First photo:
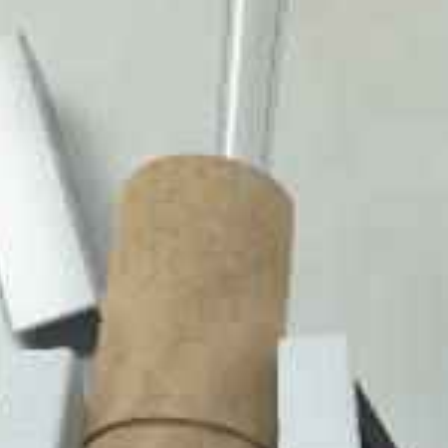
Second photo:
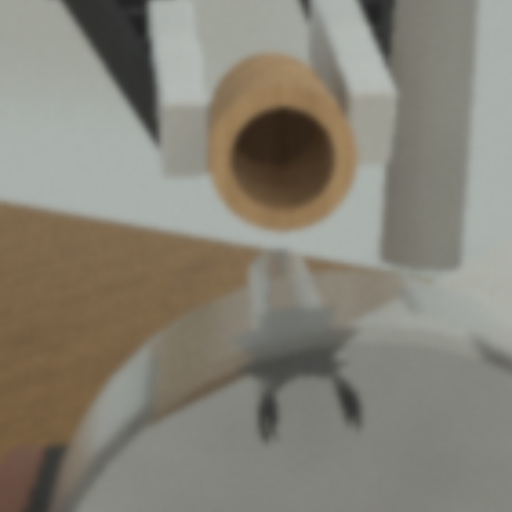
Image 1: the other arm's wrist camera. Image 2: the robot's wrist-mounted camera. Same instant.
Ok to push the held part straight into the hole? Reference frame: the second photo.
No. Move the held part 10.6 mm toward the top of the picture. Then push it straight in.
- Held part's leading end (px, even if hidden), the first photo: (239, 182)
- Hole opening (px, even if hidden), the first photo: (207, 209)
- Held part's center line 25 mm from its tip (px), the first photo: (253, 8)
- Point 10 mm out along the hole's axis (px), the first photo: (216, 128)
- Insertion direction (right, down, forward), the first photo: [-0.05, 0.89, -0.44]
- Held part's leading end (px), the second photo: (278, 277)
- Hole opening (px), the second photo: (283, 158)
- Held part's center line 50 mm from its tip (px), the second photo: (326, 492)
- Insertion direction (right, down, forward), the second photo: [0.00, -0.15, 0.99]
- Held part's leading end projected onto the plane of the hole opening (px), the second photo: (273, 249)
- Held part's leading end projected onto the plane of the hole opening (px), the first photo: (231, 270)
